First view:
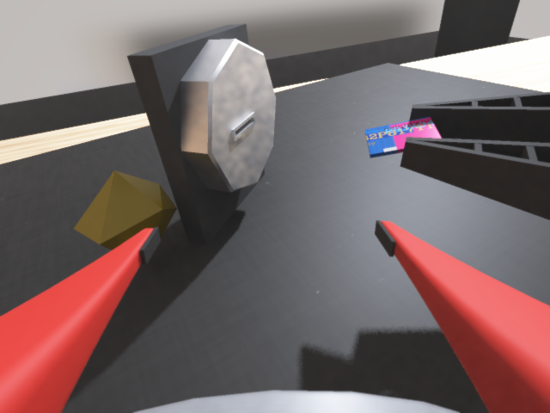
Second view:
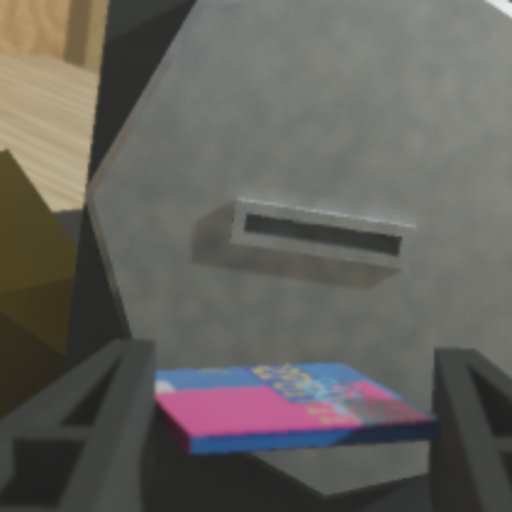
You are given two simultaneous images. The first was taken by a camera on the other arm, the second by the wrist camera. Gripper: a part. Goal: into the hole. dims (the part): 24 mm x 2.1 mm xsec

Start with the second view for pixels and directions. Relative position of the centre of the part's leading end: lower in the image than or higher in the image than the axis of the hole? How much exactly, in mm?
higher, 2.2 mm
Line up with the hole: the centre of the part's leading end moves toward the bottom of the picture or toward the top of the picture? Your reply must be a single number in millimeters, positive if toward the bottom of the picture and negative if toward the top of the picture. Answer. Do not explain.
2.2
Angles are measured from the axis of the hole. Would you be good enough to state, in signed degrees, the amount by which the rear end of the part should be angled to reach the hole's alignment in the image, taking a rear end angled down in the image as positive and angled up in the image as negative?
+8°
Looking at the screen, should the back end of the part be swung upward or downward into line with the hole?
downward
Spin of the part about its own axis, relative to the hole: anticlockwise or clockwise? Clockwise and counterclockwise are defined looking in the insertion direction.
anticlockwise
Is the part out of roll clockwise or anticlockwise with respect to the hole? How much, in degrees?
anticlockwise, 7 degrees
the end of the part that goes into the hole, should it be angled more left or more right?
right
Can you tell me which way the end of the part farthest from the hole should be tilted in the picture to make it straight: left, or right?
Left
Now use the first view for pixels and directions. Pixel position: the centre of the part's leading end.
[367, 143]
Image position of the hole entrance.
[245, 126]
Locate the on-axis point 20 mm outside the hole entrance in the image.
[275, 128]
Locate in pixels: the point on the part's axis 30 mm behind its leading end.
[431, 130]
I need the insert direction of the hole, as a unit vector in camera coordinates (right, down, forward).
[-0.92, -0.16, 0.36]
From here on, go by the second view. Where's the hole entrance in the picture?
[322, 235]
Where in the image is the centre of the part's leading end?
[237, 376]
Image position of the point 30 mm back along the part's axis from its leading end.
[312, 432]
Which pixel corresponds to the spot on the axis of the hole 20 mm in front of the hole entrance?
[324, 267]
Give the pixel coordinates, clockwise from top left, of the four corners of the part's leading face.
[130, 371], [339, 362], [339, 380], [130, 390]
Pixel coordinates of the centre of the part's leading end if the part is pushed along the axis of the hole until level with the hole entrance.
[256, 222]
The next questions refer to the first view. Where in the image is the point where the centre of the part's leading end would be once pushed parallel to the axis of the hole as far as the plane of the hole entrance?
[237, 132]
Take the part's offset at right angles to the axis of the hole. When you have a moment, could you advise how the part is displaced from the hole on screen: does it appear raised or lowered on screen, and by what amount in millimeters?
Lowered, 4.1 mm
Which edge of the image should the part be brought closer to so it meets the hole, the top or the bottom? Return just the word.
top
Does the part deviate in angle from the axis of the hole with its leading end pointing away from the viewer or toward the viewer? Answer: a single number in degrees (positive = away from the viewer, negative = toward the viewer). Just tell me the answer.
-9
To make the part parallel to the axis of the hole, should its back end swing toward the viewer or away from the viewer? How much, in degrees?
toward, 9 degrees
